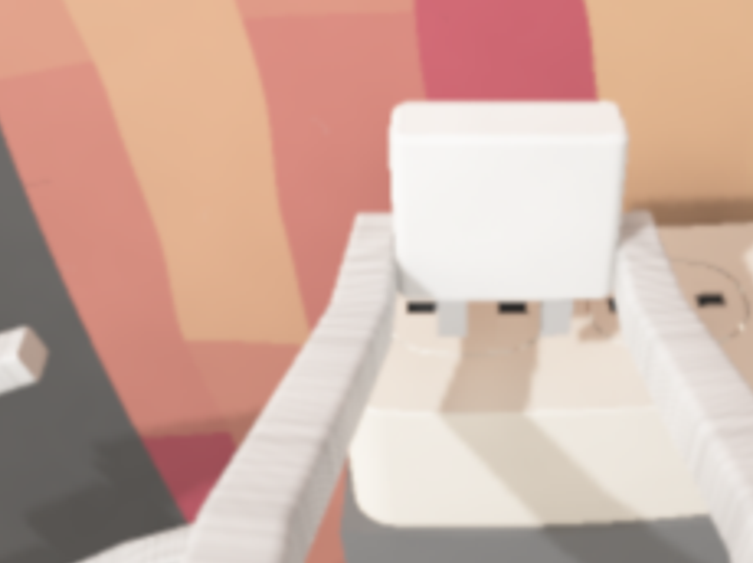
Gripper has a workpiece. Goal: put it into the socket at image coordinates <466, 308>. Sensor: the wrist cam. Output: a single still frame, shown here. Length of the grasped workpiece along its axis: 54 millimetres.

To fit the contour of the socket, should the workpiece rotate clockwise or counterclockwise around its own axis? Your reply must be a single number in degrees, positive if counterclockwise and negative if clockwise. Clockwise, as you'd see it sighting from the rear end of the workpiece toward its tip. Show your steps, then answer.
Across its tip, its midline runs from (437, 332) to (568, 331)
Matched to the socket, that would run from (437, 332) to (568, 331)
So it's rolled about 0°
=> 0
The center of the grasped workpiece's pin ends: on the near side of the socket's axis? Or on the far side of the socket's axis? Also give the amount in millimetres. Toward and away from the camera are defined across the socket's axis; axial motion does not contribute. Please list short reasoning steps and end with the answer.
Tip at (503, 332), socket at (466, 308)
Gap along the axis ≈ 11.9 mm
Pushed straight in, it lands at (502, 369)
Its miss has a component of 61.2 px to the near side
Scale that way ≈ 2.93 px/mm
Offset = 61.2 / 2.93 = 20.9 mm
=> 20.9 mm to the near side
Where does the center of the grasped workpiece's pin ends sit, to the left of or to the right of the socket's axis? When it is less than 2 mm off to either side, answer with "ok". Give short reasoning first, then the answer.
Tip at (503, 332), socket at (466, 308)
Gap along the axis ≈ 11.9 mm
Pushed straight in, it lands at (502, 369)
Its miss has a component of 36.3 px right
Scale that way ≈ 4.32 px/mm
Offset = 36.3 / 4.32 = 8.4 mm
=> right
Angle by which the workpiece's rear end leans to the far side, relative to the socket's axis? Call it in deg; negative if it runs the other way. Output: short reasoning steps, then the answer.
Tip at (503, 332)
50 mm back along its center line: (508, 139)
If it were straight, that would be at (508, 139)
The difference has a component of 0.0 px to the near side
At about 2.81 px/mm, that's 0.0 / 2.81 = 0.0 mm
Its rear end leans asin(0.0 / 50) = 0° that way
=> 0
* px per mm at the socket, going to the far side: 2.7
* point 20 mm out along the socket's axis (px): (466, 244)
